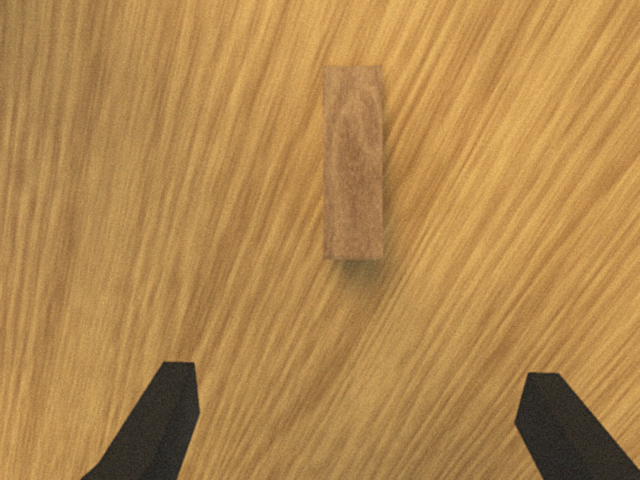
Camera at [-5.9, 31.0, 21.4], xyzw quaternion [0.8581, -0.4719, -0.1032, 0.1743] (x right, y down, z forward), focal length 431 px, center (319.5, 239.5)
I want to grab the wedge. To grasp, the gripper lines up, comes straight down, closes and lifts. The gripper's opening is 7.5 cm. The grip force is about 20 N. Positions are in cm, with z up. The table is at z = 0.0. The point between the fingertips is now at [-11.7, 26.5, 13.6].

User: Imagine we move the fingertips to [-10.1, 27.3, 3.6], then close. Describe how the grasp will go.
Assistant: The fingers miss it, and close on air.

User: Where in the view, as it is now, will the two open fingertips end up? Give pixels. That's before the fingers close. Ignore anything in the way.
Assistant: [260, 190] and [435, 195]

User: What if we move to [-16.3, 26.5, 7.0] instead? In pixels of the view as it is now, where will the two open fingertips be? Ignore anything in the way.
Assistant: [191, 349] and [375, 355]

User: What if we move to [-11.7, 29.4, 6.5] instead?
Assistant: [177, 218] and [381, 224]

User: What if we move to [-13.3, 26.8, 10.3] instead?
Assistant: [192, 343] and [431, 350]

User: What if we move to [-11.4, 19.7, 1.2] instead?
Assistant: [380, 272] and [523, 276]

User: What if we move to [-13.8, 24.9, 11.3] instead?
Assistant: [234, 402] and [480, 410]

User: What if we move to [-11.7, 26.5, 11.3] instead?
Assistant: [219, 331] and [487, 339]

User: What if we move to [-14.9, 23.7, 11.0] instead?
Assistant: [254, 433] and [484, 440]
